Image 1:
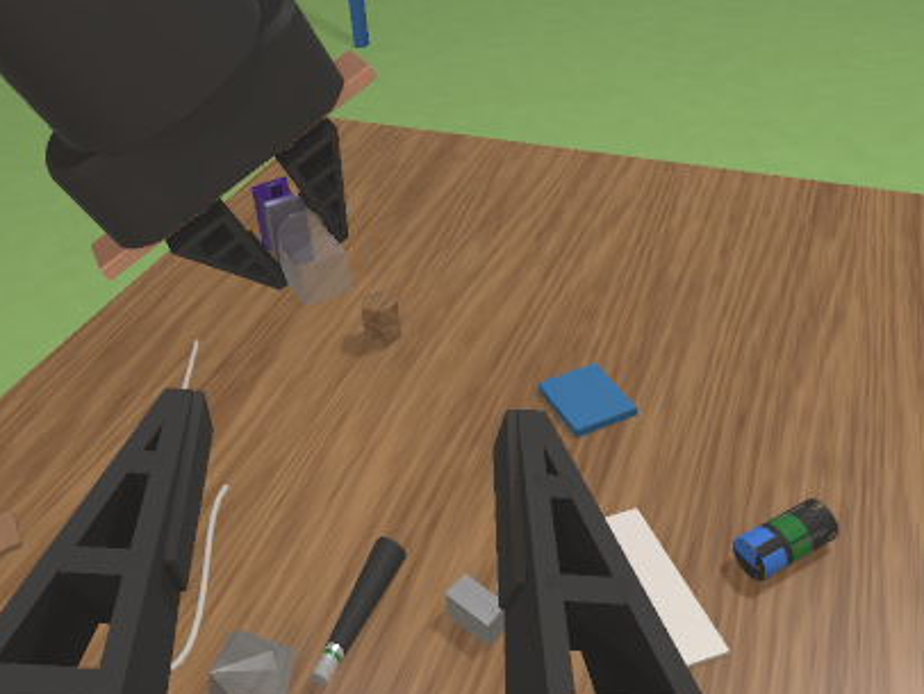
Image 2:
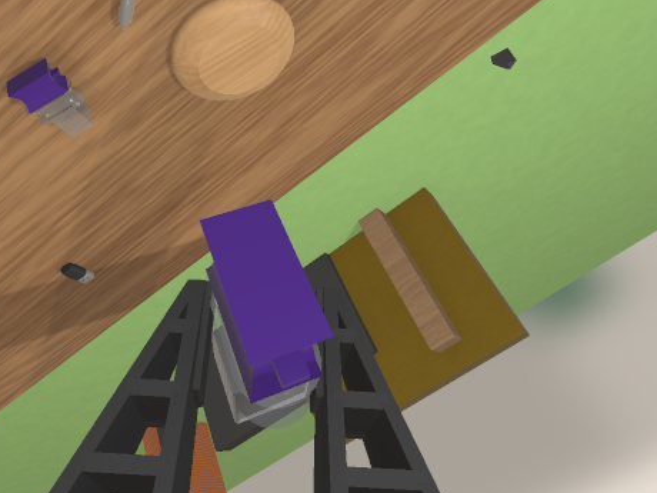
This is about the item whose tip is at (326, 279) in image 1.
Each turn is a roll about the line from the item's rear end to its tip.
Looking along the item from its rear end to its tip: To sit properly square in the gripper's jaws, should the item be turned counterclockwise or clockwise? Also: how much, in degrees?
clockwise, 23.4°
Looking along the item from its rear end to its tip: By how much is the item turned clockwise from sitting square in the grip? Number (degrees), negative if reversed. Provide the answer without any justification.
-23.4
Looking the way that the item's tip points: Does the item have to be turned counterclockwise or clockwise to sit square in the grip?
clockwise
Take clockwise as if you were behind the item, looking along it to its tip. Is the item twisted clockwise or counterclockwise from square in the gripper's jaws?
counterclockwise
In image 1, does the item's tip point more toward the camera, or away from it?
toward
